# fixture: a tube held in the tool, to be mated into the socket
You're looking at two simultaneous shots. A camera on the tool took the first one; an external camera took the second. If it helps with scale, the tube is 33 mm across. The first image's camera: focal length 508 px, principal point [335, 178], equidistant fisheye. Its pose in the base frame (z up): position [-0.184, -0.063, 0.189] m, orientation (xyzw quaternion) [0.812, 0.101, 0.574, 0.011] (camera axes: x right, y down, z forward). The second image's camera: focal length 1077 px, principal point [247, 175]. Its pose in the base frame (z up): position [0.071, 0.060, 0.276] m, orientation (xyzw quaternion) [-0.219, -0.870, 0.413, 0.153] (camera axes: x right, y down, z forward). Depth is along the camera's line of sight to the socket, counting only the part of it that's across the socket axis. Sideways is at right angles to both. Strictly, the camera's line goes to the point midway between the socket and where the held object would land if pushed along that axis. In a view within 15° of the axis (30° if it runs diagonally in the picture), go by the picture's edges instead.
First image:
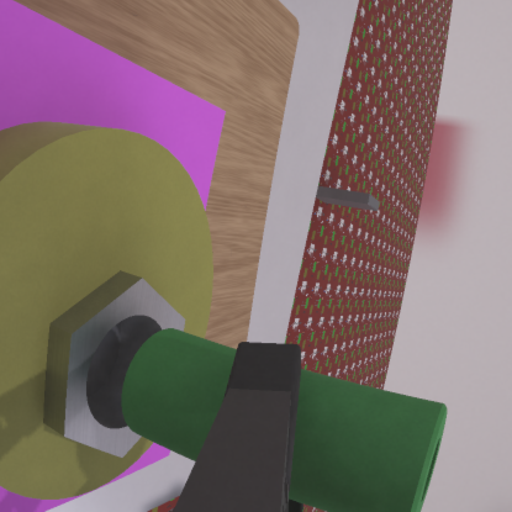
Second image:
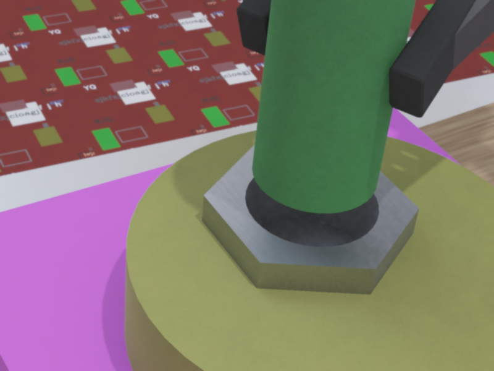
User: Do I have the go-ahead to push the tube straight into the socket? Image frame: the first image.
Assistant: Yes. It's lined up and straight, so slide it straight in.
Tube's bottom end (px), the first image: [160, 383]
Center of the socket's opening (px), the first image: [129, 373]
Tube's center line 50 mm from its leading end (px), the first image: [323, 442]
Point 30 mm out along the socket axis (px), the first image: [214, 408]
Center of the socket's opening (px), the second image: [312, 201]
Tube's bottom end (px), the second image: [314, 172]
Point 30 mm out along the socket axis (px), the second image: [326, 109]
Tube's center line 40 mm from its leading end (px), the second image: [336, 40]
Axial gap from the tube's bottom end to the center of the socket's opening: 10.7 mm
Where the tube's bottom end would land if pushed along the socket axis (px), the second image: [309, 204]
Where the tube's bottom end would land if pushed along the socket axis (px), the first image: [132, 370]

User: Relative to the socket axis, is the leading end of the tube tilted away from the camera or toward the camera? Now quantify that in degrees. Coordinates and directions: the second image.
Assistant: 0 degrees
